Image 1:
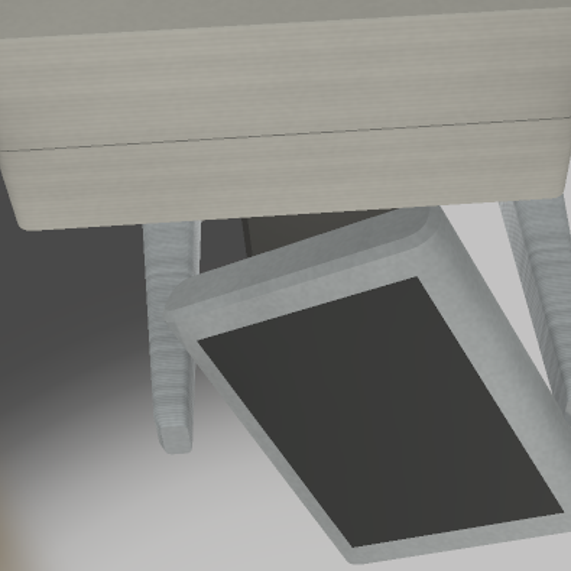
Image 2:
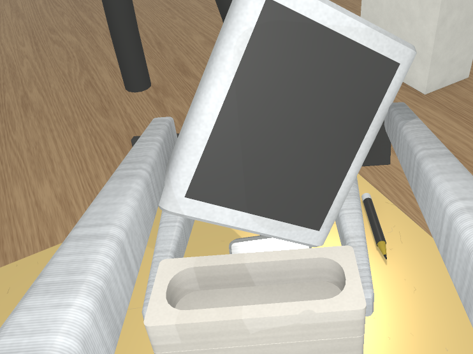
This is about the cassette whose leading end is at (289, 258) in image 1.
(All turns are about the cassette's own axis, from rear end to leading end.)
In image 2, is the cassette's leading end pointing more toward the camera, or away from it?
away
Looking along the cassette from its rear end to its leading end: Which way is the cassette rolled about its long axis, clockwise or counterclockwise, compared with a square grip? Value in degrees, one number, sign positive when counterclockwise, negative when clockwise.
19
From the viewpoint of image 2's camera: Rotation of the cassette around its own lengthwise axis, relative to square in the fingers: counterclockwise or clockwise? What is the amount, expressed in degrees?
counterclockwise, 19°
